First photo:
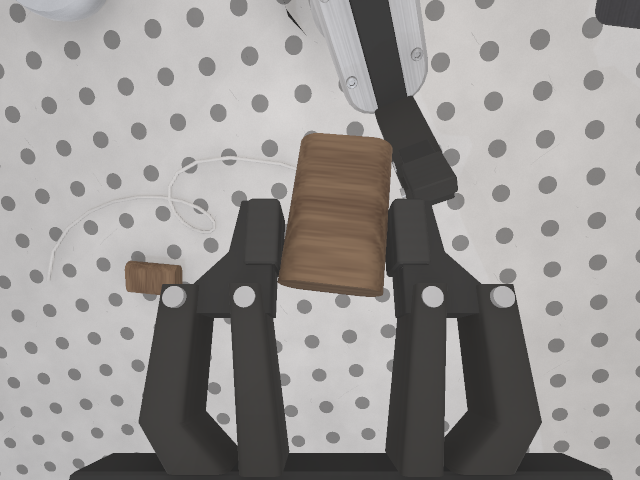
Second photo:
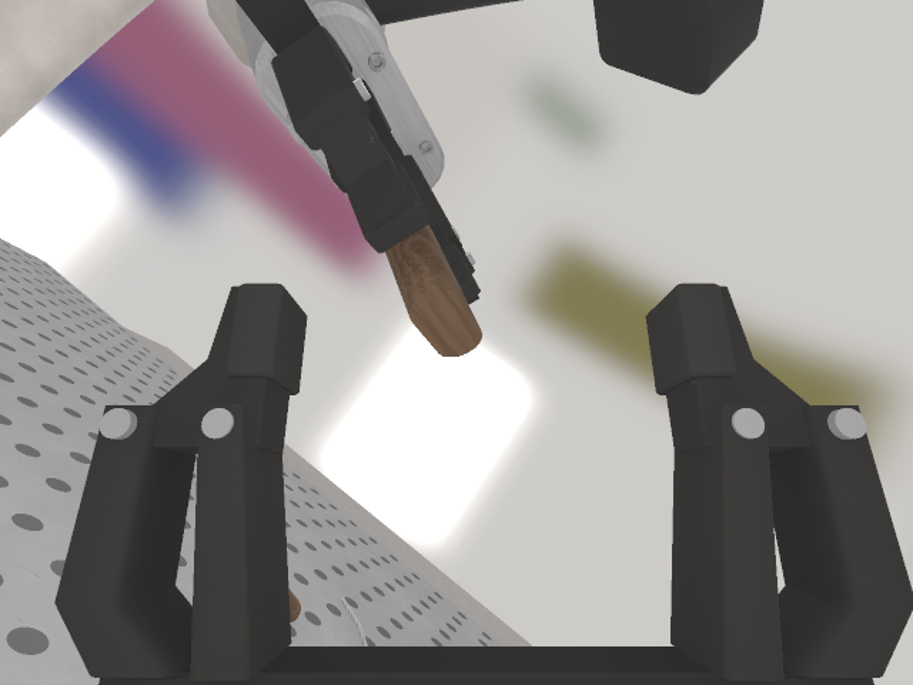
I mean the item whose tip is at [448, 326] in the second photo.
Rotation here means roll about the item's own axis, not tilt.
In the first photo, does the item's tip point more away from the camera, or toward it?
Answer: Away
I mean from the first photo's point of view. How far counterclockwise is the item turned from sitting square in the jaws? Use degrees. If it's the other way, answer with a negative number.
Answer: 3
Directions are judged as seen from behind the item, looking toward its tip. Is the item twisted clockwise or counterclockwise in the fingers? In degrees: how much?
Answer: Counterclockwise, 3°
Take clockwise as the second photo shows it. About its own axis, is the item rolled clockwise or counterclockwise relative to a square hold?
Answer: Clockwise
